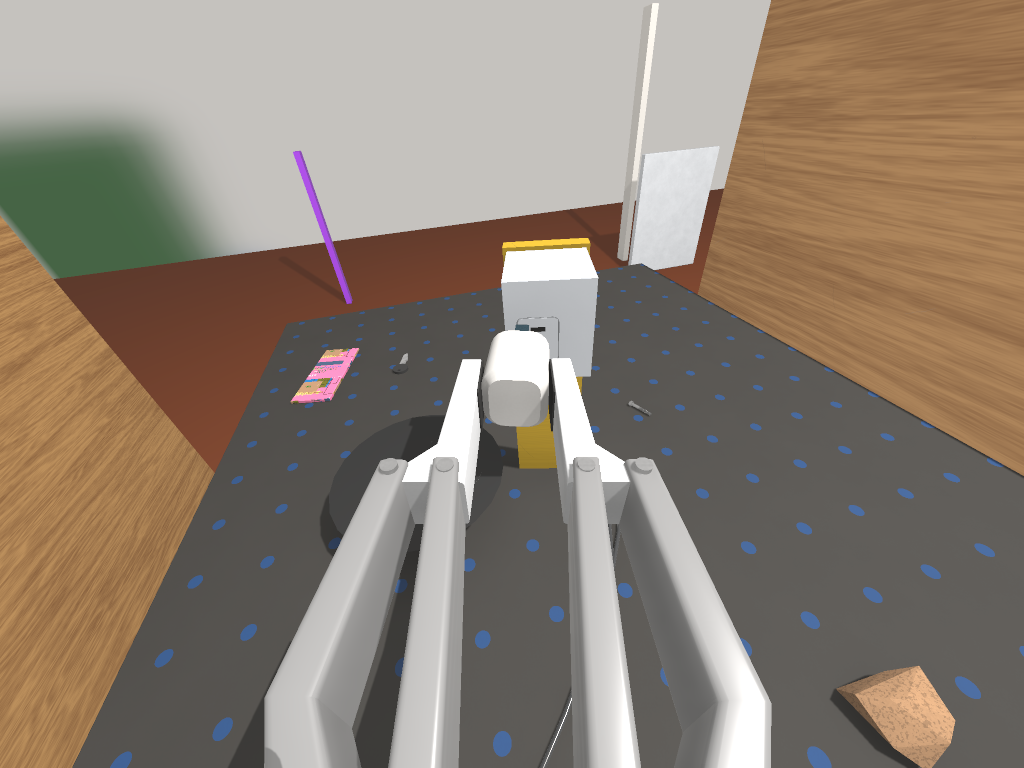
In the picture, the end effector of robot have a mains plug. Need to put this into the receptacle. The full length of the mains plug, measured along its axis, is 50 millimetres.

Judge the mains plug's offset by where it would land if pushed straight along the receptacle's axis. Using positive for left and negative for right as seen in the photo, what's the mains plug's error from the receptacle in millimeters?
+7.7 mm
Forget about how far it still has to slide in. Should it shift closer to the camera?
No
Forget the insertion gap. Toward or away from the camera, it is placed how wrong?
Too much toward the camera
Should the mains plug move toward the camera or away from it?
away
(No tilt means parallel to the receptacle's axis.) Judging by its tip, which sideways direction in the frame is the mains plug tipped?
Right
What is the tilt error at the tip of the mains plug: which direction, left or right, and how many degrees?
Right, 2°
